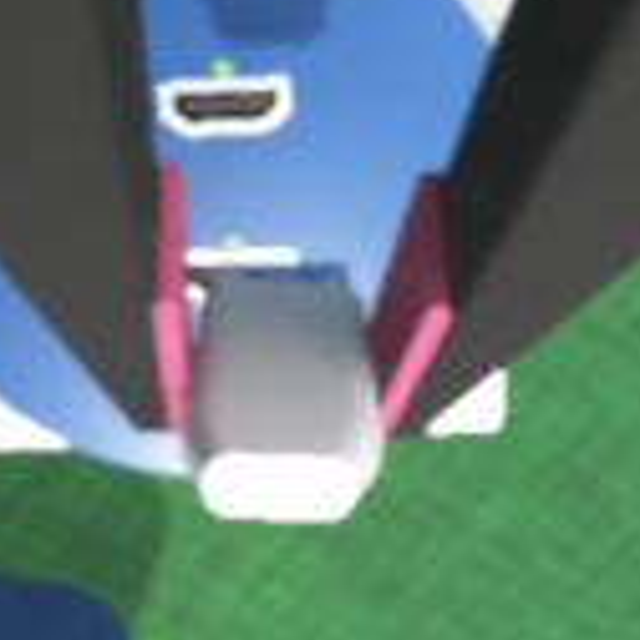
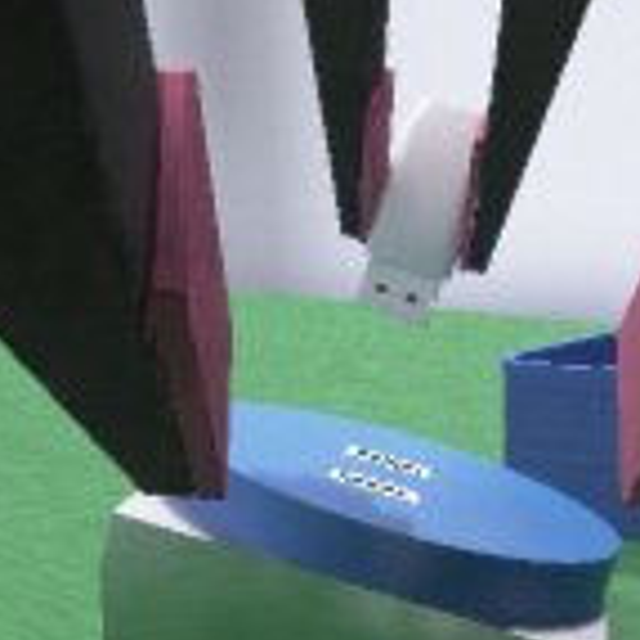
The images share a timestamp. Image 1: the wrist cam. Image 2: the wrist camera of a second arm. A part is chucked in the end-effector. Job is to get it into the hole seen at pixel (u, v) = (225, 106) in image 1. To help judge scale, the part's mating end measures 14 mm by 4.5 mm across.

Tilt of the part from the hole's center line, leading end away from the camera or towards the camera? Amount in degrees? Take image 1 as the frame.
1° towards
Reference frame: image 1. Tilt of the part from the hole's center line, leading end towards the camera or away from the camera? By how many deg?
1° towards
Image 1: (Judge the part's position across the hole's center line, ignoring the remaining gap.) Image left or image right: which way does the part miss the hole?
Image right
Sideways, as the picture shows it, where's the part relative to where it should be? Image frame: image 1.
Too far right
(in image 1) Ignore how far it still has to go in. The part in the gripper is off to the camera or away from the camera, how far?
Away from the camera, 12 mm.
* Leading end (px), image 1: [283, 278]
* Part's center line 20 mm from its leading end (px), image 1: [281, 365]
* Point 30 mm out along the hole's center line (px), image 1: [218, 181]
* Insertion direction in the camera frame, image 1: [0.01, -0.54, 0.84]
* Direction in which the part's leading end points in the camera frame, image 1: [0.04, -0.55, 0.83]
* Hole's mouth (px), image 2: [374, 485]
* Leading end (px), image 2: [391, 314]
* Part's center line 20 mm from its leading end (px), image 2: [424, 212]
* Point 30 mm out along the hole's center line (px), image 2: [419, 328]
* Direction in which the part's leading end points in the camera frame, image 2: [-0.30, 0.93, 0.22]
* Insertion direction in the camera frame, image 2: [-0.27, 0.93, 0.23]
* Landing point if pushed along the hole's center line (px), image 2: [349, 463]
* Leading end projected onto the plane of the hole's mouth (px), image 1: [278, 188]
